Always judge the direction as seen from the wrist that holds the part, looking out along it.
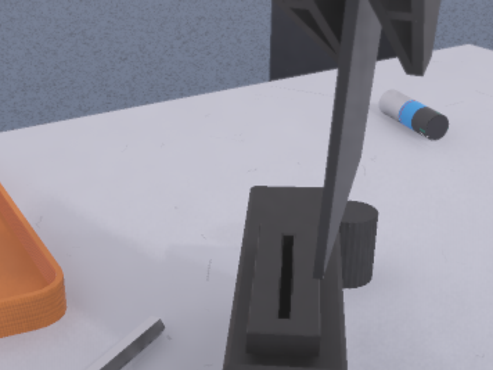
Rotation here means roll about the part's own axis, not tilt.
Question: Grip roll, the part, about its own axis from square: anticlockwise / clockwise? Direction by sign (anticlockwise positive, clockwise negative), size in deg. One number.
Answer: 16

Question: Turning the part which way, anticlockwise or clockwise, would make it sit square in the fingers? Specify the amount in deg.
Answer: Clockwise, 16°
